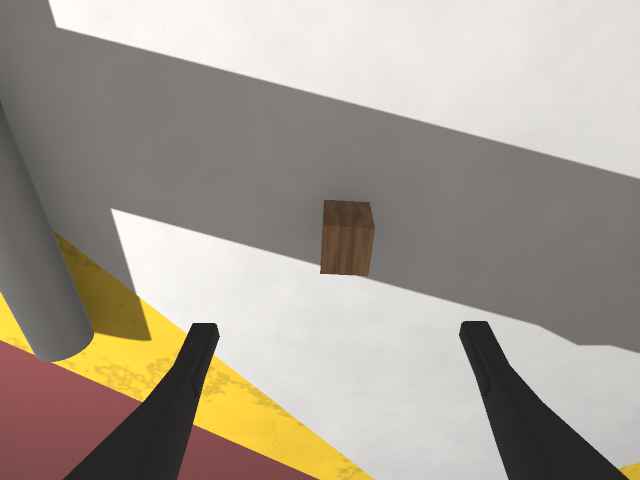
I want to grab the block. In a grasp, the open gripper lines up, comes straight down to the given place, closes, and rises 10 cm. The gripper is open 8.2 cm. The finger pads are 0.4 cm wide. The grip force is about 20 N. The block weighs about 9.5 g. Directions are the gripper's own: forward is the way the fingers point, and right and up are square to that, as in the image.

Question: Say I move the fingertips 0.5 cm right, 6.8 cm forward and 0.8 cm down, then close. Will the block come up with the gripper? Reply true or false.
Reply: true

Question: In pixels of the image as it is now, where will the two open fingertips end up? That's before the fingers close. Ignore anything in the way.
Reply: [266, 244] and [427, 241]
